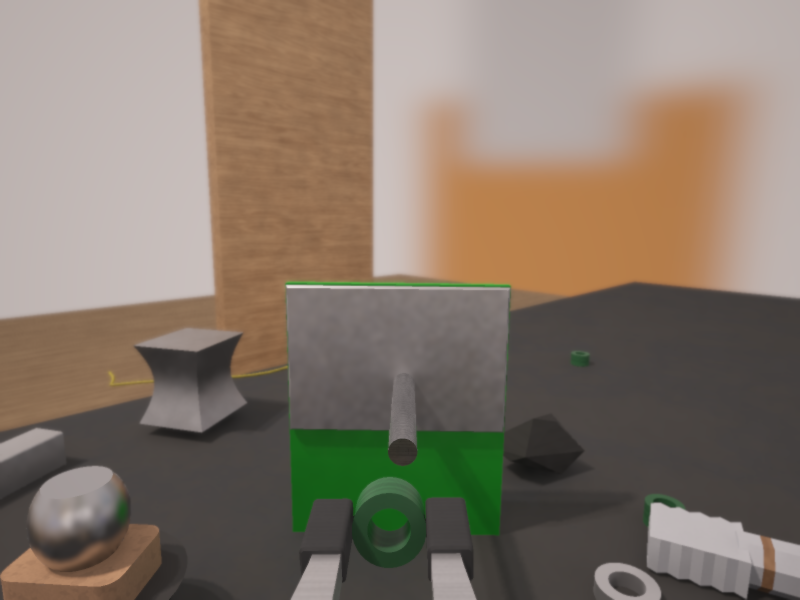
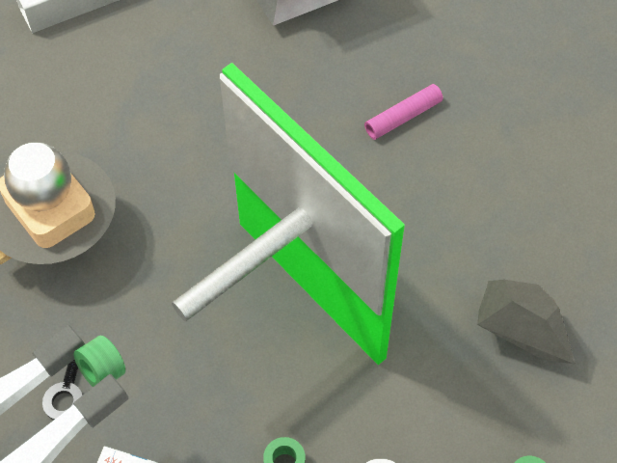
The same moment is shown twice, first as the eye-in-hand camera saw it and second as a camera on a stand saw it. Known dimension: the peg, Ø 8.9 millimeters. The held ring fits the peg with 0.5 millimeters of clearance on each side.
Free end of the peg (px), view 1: (402, 452)
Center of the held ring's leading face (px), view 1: (389, 510)
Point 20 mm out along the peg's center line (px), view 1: (402, 488)
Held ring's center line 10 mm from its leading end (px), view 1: (389, 528)
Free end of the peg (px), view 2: (179, 311)
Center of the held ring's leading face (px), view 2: (112, 354)
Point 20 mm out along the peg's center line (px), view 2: (135, 344)
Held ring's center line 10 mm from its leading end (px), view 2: (89, 369)
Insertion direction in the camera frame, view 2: [0.75, -0.57, 0.33]
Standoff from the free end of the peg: 28.6 mm
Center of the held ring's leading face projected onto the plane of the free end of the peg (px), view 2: (174, 307)
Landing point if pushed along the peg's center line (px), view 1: (393, 455)
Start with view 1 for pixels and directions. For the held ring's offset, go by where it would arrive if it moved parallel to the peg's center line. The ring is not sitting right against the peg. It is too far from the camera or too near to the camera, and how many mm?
Too far from the camera, by 1.1 mm.
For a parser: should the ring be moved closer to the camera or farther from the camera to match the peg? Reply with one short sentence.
It should be moved closer to the camera.
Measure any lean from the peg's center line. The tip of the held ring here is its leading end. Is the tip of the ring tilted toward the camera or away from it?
away
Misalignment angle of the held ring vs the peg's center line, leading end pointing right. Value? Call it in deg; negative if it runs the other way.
-1
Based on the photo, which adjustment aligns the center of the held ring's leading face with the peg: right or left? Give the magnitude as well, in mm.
Right, 2.8 mm
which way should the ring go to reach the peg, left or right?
right
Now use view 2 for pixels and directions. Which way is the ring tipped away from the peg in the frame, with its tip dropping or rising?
dropping
